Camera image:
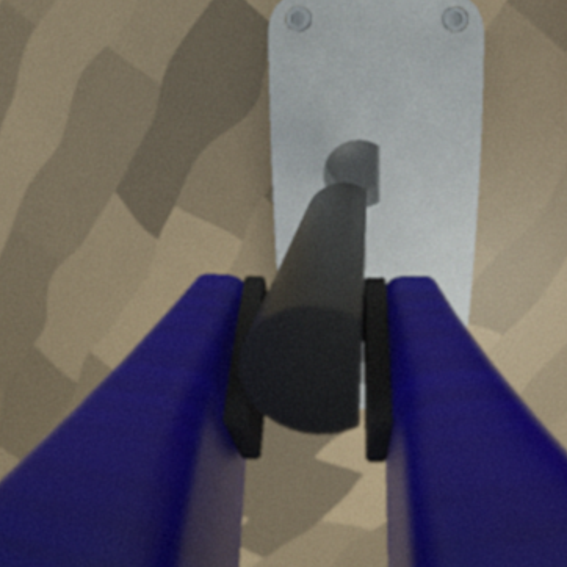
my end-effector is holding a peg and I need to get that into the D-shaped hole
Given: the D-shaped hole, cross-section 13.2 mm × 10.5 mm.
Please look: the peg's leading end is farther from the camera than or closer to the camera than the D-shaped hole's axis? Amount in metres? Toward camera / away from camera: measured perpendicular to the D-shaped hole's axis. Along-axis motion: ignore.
Farther, 0.0041 m

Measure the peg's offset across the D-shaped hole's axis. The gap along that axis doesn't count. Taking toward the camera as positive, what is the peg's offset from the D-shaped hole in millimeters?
-4.1 mm

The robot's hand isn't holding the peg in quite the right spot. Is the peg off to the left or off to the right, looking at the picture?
It's off to the left.

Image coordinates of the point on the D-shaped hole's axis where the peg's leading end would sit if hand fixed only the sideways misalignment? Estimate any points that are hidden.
(360, 196)

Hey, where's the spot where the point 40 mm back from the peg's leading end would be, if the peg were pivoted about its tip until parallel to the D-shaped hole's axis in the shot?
(339, 361)

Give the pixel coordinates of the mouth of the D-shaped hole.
(358, 174)

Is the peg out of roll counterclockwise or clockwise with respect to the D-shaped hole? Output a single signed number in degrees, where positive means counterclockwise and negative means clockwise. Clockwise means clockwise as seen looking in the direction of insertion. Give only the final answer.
0

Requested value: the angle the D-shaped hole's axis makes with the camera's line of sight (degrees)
15°

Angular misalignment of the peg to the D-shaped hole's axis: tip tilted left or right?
Right

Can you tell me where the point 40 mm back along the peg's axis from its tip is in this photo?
(322, 338)

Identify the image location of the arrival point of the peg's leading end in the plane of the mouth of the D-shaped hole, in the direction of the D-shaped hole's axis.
(344, 195)

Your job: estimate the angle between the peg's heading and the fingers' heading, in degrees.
29°

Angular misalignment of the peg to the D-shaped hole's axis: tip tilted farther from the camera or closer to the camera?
Farther

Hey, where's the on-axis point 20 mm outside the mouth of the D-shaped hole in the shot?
(361, 208)

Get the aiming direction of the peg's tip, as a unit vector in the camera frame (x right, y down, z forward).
[0.04, -0.16, 0.99]

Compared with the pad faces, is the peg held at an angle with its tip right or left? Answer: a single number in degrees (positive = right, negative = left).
2

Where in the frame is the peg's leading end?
(343, 220)
